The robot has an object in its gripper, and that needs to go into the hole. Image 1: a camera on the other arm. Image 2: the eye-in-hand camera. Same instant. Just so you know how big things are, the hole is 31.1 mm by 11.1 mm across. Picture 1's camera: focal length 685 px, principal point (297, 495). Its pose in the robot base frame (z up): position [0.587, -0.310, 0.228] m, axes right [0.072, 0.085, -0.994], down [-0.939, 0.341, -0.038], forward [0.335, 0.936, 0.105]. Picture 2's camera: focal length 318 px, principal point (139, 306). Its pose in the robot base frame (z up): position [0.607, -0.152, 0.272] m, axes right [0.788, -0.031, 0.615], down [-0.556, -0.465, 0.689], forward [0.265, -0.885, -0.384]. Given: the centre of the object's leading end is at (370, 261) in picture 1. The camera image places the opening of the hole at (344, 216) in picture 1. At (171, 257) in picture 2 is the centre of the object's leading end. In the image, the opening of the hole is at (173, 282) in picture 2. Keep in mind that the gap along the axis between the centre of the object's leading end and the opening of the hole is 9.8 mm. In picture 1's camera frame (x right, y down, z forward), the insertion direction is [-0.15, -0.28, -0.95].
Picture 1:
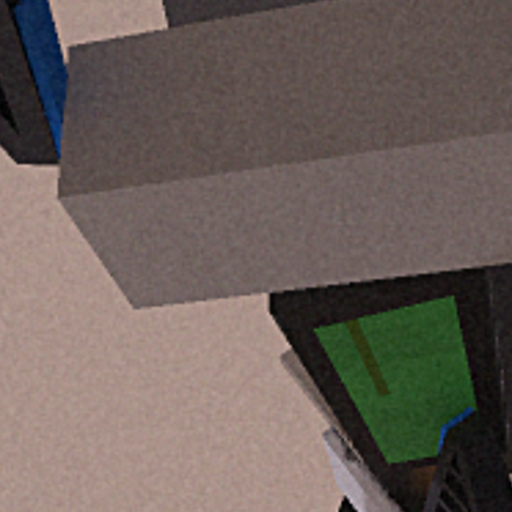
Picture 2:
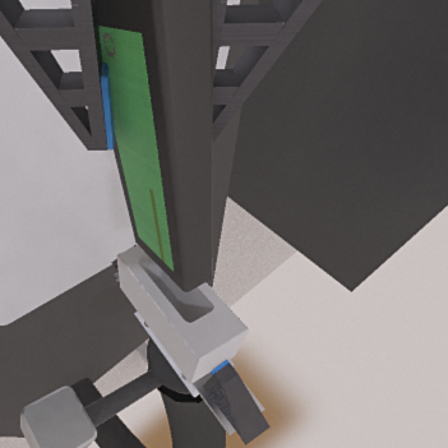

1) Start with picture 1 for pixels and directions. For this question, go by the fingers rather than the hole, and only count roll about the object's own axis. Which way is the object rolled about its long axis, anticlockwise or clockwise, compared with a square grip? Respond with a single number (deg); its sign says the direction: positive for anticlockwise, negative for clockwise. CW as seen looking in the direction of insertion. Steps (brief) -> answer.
Across its tip, its midline runs from (267, 288) to (482, 231)
Square in the fingers, that would run from (282, 329) to (459, 192)
So it's rolled about 30° anticlockwise
=> 30
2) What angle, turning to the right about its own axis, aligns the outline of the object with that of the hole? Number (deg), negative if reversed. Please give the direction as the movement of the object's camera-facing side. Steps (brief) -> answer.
Across its tip, its midline runs from (267, 288) to (482, 231)
Matched to the hole, that would run from (267, 286) to (483, 233)
So it's rolled about 1° to the right
=> -1
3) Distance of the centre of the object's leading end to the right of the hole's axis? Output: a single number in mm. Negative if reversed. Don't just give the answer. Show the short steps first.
Tip at (370, 261), hole at (344, 216)
Gap along the axis ≈ 9.8 mm
Pushed straight in, it lands at (366, 213)
Its miss has a component of 22.4 px to the right
Scale that way ≈ 8.19 px/mm
Offset = 22.4 / 8.19 = 2.7 mm
=> 2.7
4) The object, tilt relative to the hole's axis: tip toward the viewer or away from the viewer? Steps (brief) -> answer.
Tip at (370, 261)
50 mm back along its center line: (428, 420)
If it were straight, that would be at (381, 408)
The difference has a component of 18.6 px toward the viewer
At about 4.53 px/mm, that's 18.6 / 4.53 = 4.1 mm
Its tail end leans asin(4.1 / 50) = 5° that way, so its tip points away from the viewer
=> away
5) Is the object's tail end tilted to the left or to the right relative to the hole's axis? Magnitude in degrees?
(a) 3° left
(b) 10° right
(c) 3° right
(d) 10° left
b
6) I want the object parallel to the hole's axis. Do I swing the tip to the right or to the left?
right
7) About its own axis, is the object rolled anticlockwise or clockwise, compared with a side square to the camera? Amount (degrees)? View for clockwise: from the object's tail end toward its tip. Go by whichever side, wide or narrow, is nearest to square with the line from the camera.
anticlockwise, 11°
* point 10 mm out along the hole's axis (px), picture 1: (350, 264)
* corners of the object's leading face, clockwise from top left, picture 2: (133, 241), (159, 227), (215, 277), (185, 294)
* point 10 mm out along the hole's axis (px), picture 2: (176, 262)
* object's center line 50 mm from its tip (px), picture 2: (144, 64)
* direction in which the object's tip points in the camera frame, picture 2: [0.18, 0.62, 0.76]
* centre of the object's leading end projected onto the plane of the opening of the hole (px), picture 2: (169, 277)
